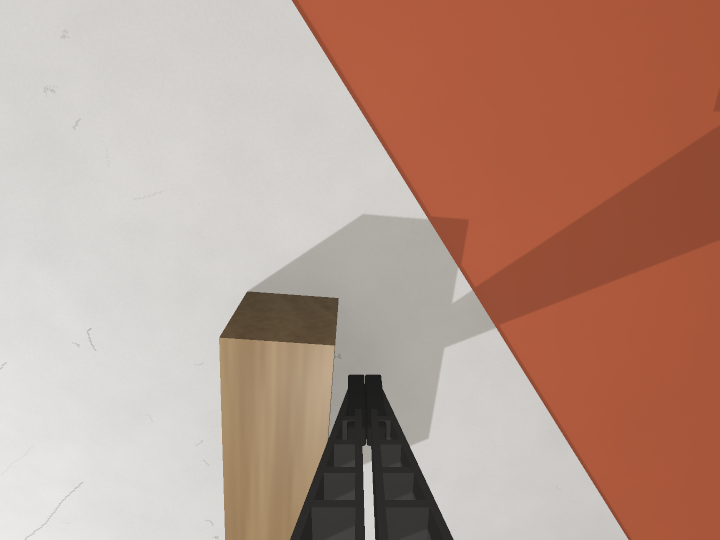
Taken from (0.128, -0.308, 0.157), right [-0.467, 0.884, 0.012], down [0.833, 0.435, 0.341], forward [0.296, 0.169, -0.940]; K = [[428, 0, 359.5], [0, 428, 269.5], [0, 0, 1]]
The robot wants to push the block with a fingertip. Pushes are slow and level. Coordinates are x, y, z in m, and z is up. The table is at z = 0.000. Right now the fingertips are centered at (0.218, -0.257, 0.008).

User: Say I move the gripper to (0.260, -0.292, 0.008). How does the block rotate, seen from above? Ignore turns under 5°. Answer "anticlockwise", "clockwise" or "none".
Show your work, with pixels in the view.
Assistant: The push goes from (364, 382) to (244, 424).
In the view, it goes mostly left.
The center of mass is at (282, 423). Projected to the push's height, it's at (287, 405).
The push's line passes through the center of mass.
Pushing left, through the center of mass, slides it with almost no turn.
Answer: none
